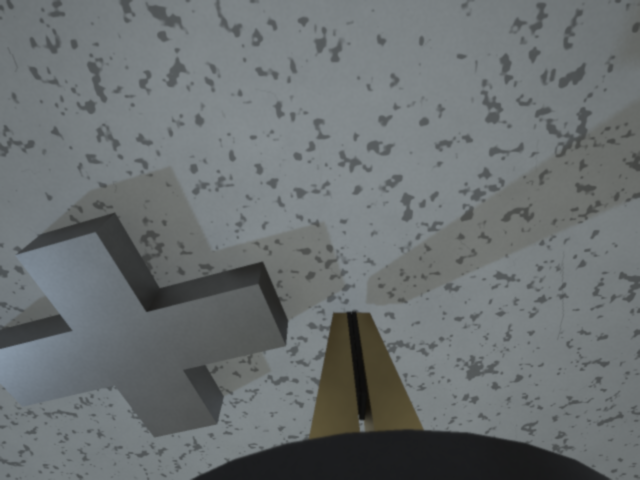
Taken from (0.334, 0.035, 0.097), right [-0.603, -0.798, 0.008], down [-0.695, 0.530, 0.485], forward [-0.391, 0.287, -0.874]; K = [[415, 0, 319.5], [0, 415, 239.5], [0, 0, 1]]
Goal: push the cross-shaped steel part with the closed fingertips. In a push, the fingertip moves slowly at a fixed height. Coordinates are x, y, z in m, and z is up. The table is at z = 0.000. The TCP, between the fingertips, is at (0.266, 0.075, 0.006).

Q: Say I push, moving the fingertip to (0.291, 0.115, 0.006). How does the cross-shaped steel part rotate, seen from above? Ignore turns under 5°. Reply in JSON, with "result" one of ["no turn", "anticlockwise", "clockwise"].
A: {"result": "no turn"}
